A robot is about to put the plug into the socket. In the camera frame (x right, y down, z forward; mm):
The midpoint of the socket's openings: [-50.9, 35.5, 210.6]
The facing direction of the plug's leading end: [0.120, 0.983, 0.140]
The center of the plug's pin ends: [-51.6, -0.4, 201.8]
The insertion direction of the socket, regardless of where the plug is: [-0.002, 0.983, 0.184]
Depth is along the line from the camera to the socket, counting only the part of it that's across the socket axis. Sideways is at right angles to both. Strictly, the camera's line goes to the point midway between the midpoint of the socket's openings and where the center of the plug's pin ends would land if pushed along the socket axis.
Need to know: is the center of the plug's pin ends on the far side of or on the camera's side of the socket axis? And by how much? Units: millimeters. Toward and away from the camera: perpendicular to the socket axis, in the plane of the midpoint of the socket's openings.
1.7 mm to the camera's side
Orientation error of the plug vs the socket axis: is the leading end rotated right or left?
right
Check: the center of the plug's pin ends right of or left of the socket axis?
left
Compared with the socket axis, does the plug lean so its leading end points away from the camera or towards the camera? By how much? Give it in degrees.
4° towards
